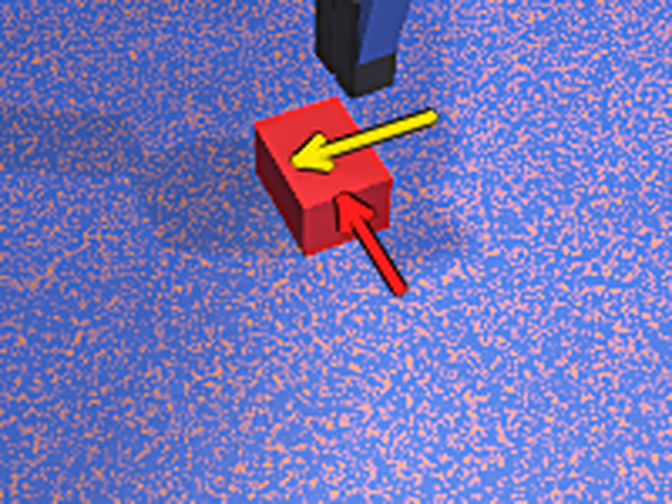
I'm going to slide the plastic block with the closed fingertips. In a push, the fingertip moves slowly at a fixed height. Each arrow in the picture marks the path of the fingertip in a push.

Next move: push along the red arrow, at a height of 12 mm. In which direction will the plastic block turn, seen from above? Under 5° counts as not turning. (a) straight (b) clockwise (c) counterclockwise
a
